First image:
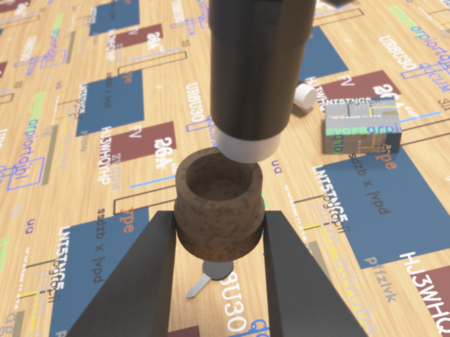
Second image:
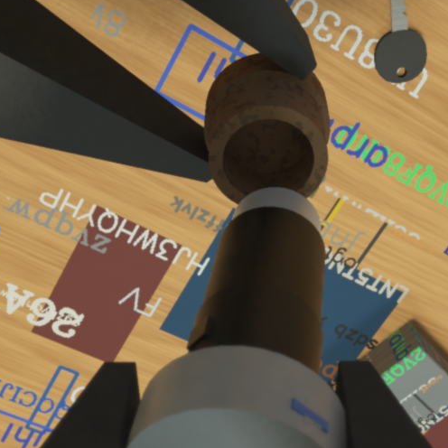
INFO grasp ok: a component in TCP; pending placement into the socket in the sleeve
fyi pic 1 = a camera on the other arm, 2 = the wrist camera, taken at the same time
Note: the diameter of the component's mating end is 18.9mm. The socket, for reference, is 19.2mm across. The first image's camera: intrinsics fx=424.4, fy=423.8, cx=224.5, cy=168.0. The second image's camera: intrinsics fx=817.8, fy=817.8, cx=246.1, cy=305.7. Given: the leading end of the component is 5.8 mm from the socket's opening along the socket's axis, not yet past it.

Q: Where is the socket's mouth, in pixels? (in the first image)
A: [219, 175]
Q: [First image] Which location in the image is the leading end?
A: [247, 139]
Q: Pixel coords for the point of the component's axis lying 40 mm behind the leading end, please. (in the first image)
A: [260, 15]
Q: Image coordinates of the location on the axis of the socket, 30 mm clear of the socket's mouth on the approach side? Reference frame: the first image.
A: [217, 86]
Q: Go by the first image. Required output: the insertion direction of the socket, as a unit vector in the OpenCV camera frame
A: [0.00, 0.71, 0.70]
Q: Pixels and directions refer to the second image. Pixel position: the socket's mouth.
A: [268, 161]
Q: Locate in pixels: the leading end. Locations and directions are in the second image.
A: [276, 224]
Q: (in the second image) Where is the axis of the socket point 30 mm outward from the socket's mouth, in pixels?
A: [271, 244]
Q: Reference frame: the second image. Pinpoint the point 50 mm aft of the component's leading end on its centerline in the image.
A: [250, 380]
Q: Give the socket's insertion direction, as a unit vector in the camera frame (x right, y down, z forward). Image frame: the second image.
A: [0.00, -0.64, 0.77]
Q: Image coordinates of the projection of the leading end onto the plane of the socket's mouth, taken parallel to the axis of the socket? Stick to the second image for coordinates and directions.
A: [275, 210]
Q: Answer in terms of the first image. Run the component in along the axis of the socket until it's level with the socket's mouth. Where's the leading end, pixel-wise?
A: [246, 153]
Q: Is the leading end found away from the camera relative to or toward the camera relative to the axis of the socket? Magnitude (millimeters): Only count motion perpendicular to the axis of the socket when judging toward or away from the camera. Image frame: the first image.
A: away, 9.4 mm
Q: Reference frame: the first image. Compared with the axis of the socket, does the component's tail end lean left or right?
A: right
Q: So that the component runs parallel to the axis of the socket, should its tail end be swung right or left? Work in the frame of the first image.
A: left
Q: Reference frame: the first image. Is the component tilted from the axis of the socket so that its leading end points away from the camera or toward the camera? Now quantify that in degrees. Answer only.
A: away, 7 degrees
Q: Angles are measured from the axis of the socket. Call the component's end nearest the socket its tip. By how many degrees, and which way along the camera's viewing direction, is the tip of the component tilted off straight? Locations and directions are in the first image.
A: 7° away from the camera
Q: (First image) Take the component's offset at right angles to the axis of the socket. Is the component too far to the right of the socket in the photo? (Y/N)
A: Y
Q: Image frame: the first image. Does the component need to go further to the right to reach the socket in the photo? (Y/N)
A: N
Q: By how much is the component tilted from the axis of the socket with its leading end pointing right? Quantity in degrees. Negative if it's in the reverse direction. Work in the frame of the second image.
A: 7
